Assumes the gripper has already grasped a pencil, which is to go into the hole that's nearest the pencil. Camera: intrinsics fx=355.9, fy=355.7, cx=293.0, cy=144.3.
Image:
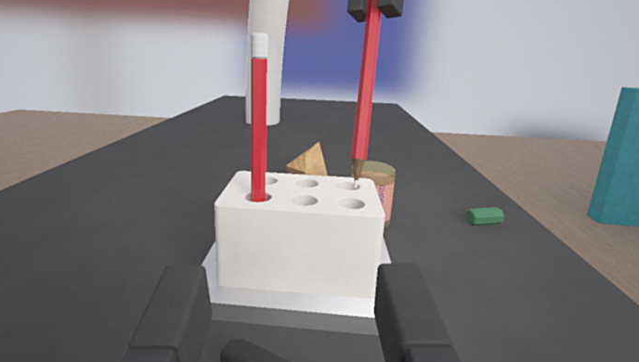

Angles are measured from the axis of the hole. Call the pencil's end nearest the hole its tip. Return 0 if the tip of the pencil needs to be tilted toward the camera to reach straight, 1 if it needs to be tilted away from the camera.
1

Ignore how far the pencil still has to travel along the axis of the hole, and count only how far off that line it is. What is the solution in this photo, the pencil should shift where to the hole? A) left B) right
A

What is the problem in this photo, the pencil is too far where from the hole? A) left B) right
B

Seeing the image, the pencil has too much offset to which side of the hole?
The right

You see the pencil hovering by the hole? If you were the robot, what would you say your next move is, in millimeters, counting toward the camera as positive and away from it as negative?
+5.2 mm
